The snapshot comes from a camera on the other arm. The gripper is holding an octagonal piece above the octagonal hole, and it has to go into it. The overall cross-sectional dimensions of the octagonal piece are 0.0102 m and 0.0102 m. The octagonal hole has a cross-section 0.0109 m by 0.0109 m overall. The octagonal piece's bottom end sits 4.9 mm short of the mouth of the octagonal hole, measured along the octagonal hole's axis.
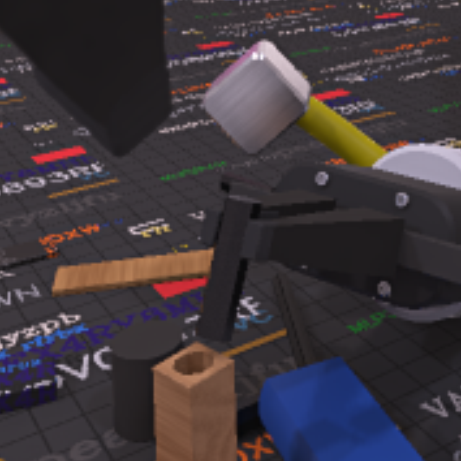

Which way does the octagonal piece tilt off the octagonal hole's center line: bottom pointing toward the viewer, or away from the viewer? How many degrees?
Toward, 15°
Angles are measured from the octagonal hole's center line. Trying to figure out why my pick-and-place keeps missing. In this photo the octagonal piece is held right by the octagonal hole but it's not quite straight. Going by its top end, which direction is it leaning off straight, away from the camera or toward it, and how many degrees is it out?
Away from the camera, 15°
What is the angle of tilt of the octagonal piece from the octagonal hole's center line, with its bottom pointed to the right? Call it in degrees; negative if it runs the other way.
-16
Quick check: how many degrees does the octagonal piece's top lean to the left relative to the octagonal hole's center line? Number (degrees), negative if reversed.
-16
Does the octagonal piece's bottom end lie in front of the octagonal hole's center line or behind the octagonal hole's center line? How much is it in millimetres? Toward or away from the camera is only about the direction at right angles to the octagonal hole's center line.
Behind, 4.1 mm
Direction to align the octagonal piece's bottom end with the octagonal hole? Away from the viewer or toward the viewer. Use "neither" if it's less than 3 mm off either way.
Toward
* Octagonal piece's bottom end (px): (213, 335)
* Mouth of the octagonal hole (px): (193, 363)
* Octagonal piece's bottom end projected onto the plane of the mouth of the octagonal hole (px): (213, 352)
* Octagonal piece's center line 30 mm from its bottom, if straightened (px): (209, 235)
